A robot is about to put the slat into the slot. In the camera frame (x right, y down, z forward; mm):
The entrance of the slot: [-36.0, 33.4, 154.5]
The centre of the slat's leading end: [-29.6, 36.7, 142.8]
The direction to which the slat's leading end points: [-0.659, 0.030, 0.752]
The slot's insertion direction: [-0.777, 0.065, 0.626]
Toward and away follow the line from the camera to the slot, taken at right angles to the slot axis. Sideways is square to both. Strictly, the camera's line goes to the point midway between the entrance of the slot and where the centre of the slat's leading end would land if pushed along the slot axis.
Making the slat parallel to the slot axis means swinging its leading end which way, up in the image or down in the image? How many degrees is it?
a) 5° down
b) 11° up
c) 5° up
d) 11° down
a
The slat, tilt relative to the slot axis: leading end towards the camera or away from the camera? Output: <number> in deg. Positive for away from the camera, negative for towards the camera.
9
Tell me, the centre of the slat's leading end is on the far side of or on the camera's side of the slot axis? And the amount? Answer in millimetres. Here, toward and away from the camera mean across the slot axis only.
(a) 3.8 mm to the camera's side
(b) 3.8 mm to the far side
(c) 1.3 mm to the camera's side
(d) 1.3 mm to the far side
a
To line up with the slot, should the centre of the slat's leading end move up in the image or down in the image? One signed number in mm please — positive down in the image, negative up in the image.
-5.3
